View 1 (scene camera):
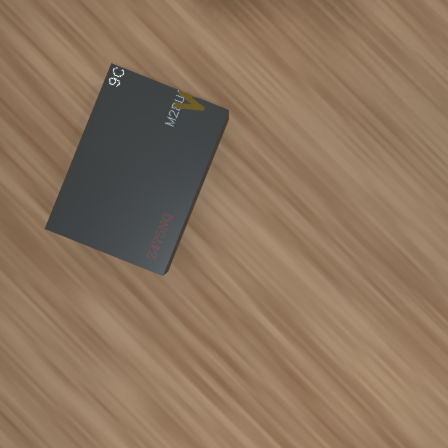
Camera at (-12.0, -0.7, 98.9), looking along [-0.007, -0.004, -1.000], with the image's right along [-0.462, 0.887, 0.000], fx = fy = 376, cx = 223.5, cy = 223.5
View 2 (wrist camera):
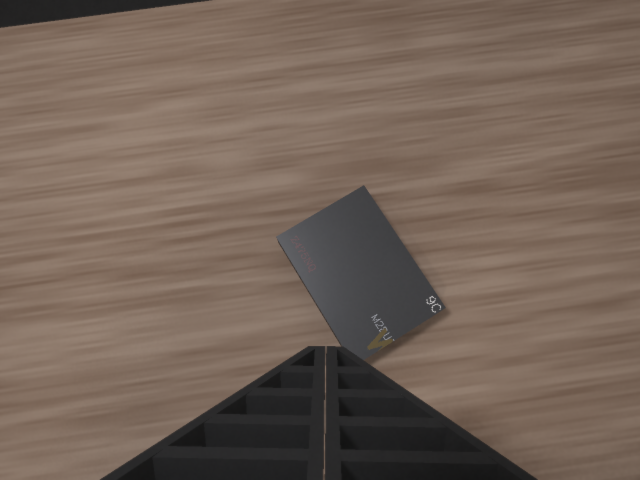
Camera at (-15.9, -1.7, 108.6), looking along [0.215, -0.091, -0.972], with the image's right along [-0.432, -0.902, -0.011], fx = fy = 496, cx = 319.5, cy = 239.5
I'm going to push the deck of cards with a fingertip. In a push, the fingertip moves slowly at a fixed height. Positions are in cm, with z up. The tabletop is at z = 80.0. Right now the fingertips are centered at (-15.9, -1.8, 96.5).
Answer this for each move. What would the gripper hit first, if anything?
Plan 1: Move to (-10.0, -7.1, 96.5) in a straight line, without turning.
Nothing
